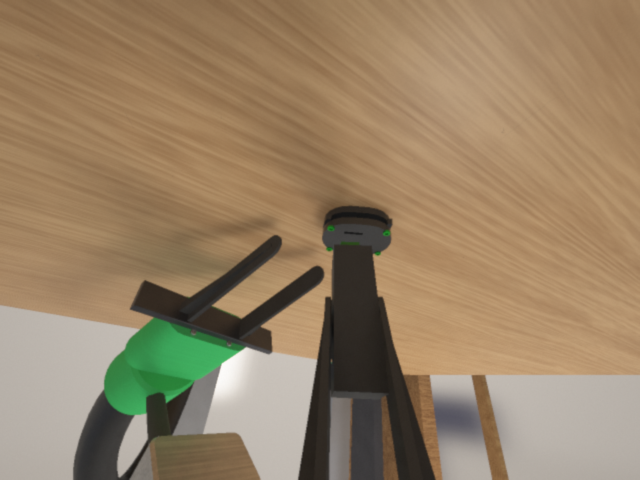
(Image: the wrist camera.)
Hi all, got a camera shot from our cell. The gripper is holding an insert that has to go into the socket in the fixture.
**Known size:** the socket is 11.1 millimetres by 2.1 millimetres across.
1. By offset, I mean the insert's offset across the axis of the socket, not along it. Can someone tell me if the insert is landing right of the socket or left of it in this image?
It's landing left of it.
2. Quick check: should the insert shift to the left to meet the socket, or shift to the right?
It should shift to the right.
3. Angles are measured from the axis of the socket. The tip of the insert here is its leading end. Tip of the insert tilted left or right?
Left
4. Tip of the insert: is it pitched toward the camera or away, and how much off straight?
Away, 6.0°
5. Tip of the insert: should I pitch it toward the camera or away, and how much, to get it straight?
Toward, 6.0°
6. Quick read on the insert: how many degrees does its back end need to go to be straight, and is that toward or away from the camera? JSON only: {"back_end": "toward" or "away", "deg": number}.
{"back_end": "away", "deg": 6.0}
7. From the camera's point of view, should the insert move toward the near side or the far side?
Toward the far side.
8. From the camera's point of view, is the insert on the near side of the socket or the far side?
The near side.
